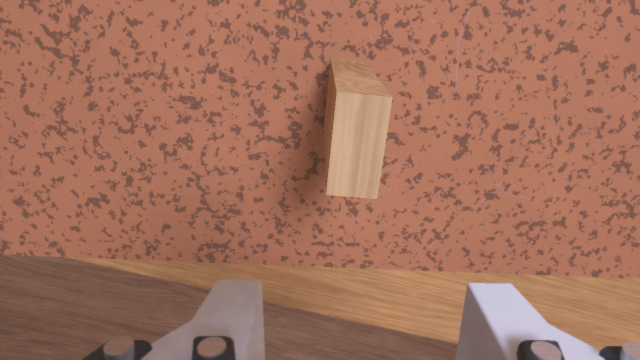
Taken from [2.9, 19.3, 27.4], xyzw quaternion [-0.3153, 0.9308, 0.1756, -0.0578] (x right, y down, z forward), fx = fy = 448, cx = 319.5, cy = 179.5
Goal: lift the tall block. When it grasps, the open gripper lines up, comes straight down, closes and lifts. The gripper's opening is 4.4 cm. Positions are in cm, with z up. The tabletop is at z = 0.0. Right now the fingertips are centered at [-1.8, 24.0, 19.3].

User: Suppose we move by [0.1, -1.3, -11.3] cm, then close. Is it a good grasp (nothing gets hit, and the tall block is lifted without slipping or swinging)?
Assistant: Yes.

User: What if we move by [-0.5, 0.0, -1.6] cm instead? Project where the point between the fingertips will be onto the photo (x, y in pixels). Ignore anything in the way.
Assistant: [371, 291]

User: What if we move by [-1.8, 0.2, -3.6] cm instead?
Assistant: [393, 280]
